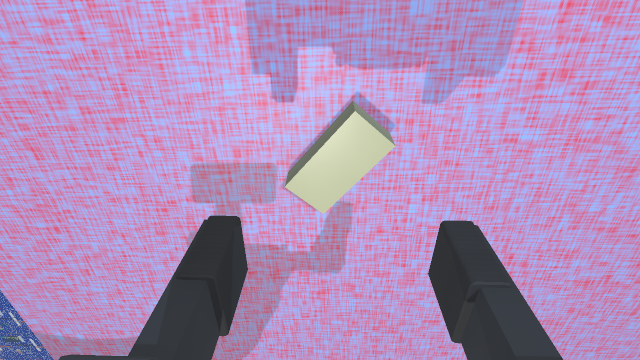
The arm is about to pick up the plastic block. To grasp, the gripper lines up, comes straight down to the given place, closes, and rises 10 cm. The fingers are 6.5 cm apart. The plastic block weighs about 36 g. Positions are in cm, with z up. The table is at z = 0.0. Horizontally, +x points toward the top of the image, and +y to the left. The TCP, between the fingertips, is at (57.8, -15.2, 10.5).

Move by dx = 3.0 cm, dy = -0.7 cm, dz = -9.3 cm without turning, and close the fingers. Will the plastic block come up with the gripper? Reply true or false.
false

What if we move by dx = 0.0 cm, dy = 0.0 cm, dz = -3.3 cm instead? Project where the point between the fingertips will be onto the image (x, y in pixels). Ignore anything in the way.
(336, 194)

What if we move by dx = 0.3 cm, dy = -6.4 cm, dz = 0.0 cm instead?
(529, 244)

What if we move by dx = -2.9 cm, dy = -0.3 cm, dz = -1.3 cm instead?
(342, 278)

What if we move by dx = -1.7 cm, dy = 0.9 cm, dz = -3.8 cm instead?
(316, 220)
